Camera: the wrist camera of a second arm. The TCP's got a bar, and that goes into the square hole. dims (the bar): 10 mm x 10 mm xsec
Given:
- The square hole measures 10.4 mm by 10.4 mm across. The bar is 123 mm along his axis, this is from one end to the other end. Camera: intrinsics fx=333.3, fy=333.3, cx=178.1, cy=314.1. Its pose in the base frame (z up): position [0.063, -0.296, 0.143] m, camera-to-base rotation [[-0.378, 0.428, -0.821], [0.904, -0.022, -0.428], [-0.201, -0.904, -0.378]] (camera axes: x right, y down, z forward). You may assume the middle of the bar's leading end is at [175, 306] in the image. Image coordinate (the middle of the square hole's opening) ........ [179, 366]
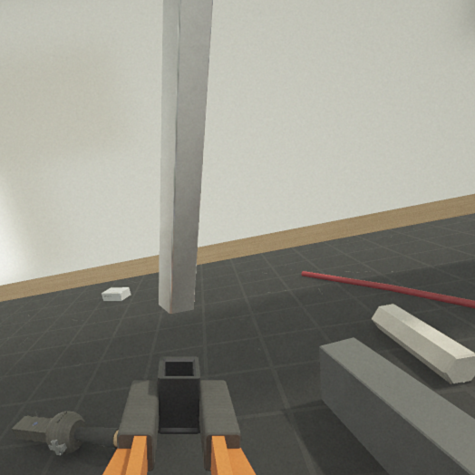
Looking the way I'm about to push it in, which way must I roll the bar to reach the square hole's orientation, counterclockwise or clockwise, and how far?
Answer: Clockwise, 28°.
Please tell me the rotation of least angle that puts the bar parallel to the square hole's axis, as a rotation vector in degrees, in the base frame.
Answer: [3, -1, 0]
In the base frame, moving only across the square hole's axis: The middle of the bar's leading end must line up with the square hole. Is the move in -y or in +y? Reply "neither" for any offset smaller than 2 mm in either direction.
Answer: +y
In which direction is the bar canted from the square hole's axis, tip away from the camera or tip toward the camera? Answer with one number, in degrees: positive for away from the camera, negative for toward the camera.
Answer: 2
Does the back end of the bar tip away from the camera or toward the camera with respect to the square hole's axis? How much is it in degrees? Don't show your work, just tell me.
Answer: Toward, 2 degrees
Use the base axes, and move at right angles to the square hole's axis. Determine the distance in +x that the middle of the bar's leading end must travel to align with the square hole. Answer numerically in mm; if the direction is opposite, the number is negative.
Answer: 8.9
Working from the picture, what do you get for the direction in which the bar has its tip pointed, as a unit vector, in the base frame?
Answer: [0.06, -0.23, -0.97]
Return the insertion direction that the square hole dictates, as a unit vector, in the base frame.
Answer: [0.07, -0.19, -0.98]
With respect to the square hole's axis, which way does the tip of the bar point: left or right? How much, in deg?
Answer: Left, 2 degrees
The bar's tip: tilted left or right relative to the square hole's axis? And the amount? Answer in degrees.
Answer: Left, 2 degrees
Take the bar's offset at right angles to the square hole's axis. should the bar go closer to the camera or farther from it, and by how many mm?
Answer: closer to the camera, 10.2 mm
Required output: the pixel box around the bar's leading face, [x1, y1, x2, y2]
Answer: [157, 299, 194, 313]
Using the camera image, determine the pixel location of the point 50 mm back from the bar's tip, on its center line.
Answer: [181, 156]
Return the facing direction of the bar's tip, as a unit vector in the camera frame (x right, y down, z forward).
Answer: [-0.04, 0.91, 0.42]
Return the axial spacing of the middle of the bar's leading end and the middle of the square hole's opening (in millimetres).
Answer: 19.6 mm
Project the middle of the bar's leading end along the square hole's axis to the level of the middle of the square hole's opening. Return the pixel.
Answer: [176, 353]
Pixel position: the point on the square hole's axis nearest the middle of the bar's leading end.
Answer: [179, 317]
